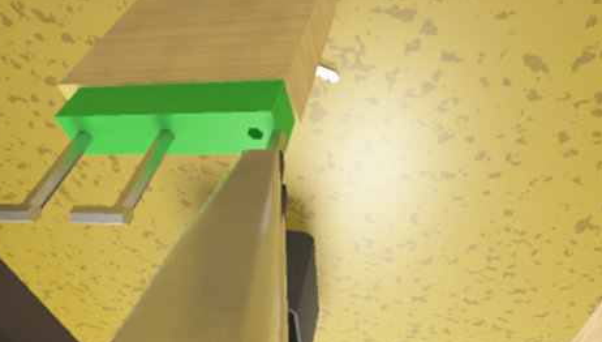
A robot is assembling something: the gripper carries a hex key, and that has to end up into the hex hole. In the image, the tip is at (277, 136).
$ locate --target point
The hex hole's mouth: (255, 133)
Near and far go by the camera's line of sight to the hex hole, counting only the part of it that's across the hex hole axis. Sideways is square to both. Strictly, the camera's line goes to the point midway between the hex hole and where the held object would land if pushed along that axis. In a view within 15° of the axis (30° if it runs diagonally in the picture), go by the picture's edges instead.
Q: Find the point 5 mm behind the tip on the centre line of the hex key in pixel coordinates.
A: (276, 143)

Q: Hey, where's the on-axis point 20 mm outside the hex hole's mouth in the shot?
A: (240, 170)

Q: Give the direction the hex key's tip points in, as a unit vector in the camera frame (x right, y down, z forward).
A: [0.00, -0.58, 0.81]

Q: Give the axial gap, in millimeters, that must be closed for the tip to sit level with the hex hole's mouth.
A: 1 mm

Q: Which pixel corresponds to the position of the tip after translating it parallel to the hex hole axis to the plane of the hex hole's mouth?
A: (278, 133)

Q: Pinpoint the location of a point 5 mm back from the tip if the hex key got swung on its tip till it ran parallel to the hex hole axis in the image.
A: (274, 144)

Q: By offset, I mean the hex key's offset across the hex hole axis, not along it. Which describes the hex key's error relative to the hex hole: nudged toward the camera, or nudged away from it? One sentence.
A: It's nudged toward the camera.

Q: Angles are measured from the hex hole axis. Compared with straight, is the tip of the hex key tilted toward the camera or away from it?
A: The tip is tilted 12° away from the camera.

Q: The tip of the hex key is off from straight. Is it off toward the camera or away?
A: away
